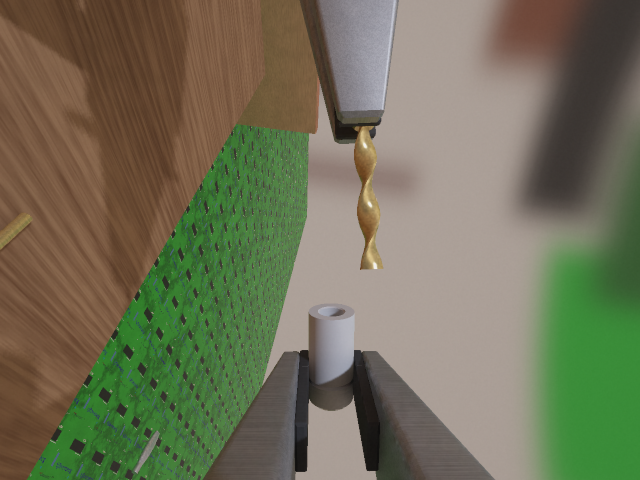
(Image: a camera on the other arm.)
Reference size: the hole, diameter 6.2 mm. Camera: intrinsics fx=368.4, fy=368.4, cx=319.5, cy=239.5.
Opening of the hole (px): (331, 311)
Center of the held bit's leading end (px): (371, 269)
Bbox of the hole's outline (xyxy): [319, 306, 344, 316]
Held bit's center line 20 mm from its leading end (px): (367, 188)
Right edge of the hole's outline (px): (344, 311)
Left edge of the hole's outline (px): (319, 310)
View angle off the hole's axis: 69°
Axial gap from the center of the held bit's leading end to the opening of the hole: 10.8 mm
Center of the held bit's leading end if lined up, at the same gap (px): (331, 269)
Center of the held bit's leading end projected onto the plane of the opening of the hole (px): (370, 311)
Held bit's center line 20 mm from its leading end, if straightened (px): (374, 185)

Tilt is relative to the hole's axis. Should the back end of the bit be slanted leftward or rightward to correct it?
It should be slanted rightward.

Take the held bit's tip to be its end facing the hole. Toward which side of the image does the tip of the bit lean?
Right

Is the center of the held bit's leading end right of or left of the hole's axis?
Right

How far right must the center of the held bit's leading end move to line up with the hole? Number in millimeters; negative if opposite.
-9.7

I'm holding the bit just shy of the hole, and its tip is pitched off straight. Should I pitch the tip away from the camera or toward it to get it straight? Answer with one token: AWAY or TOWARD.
AWAY
